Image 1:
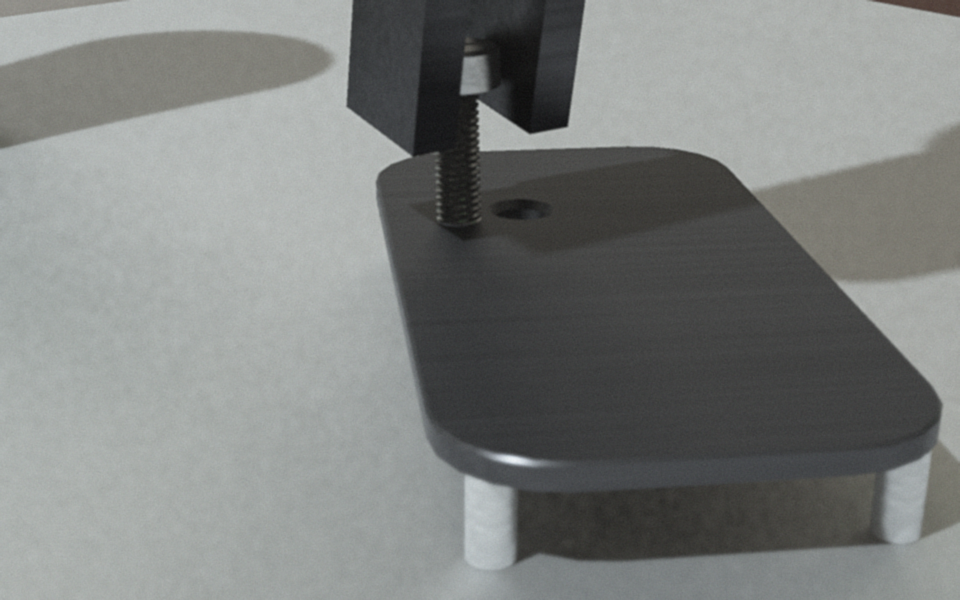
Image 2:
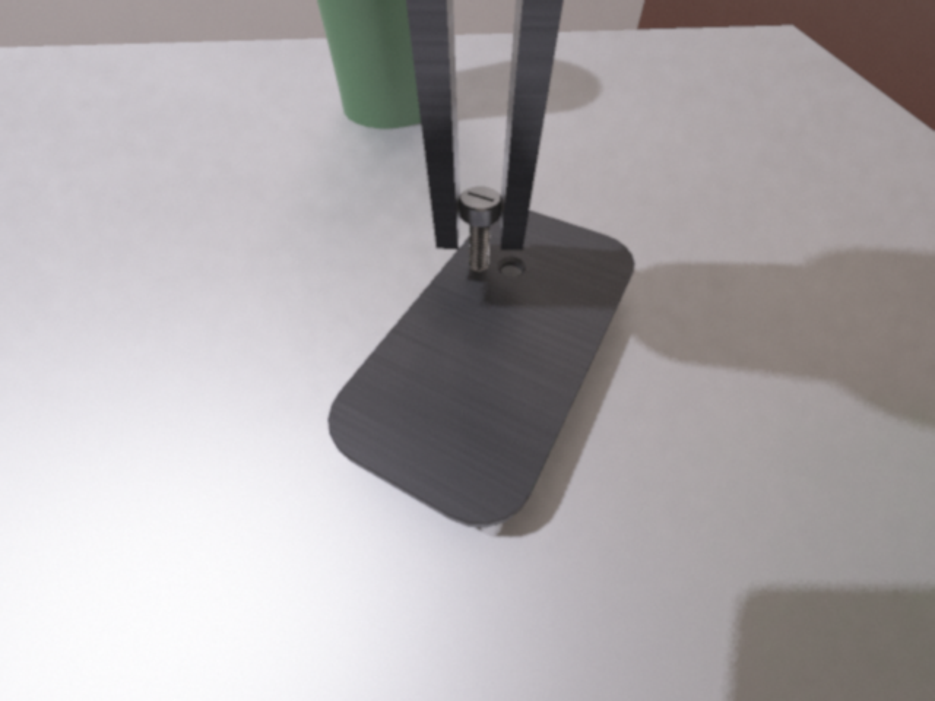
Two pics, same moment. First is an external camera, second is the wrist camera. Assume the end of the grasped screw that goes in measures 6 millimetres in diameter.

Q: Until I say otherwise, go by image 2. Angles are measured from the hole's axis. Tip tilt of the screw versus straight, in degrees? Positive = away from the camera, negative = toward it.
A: -3°
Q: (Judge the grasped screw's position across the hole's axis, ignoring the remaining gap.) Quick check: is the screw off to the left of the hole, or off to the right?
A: It's off to the left.
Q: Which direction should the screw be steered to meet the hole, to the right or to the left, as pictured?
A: It should be steered to the right.
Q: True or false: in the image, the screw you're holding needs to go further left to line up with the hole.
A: False
